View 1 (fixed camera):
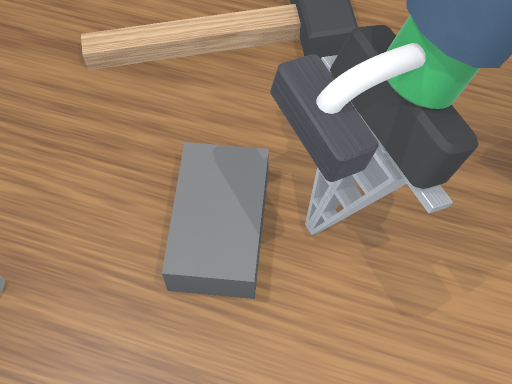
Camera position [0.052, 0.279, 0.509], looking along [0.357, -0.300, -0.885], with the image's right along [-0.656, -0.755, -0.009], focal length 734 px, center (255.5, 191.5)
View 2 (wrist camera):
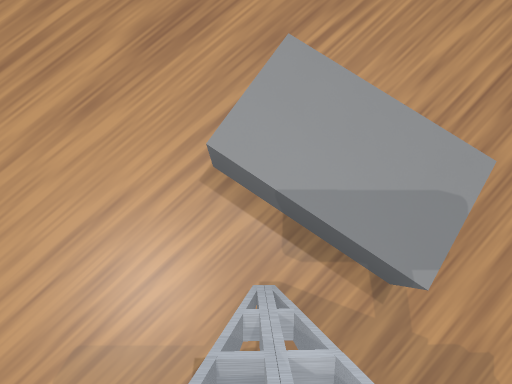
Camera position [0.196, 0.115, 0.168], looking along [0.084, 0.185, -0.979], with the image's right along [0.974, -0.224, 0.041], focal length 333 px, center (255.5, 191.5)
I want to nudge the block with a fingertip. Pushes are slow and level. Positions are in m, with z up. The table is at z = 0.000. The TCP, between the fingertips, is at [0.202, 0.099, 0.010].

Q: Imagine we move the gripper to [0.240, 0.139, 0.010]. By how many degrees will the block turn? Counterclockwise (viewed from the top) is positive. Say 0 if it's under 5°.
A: 0

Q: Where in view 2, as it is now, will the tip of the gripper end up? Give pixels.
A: [320, 189]

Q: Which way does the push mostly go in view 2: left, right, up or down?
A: up

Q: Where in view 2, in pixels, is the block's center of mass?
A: [341, 164]
